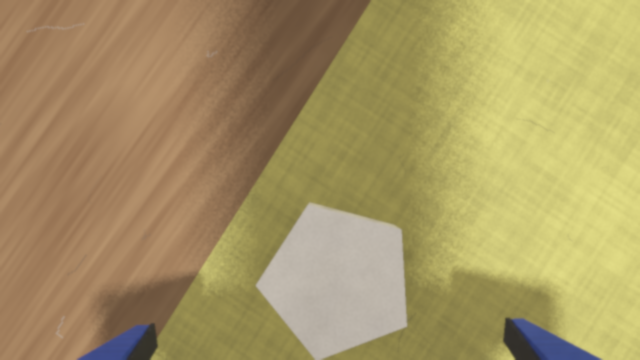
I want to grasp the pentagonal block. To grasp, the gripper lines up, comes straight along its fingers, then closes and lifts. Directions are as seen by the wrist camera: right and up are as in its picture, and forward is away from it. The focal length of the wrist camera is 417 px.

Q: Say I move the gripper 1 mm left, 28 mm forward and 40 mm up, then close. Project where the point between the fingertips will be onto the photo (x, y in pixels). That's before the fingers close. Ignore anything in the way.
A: (324, 172)

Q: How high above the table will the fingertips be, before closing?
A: 17 mm

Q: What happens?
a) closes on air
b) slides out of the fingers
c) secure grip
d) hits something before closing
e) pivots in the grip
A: a
